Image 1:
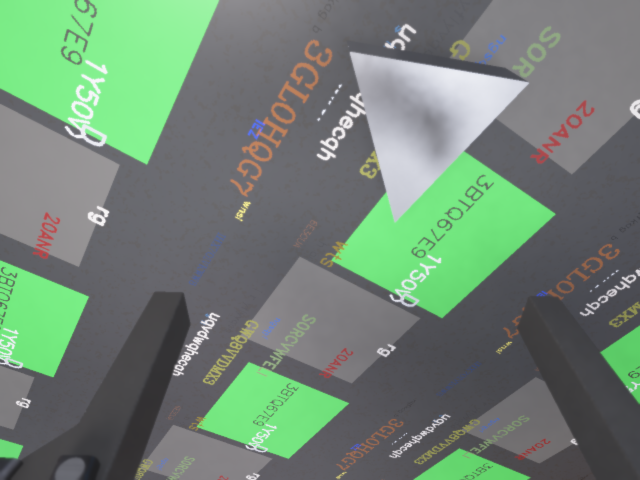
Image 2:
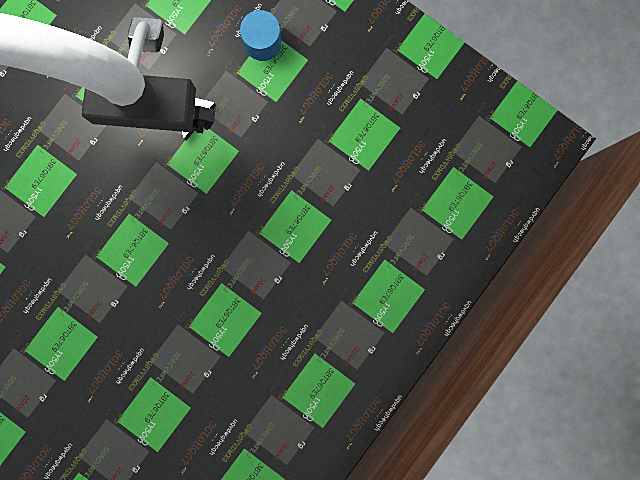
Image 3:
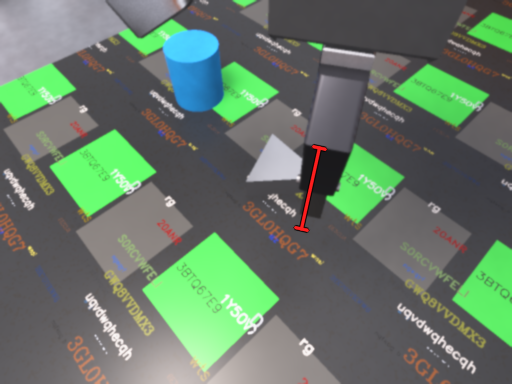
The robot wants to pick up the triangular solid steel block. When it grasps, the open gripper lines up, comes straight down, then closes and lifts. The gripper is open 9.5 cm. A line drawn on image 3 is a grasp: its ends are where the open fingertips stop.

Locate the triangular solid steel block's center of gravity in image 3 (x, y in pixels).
(279, 171)
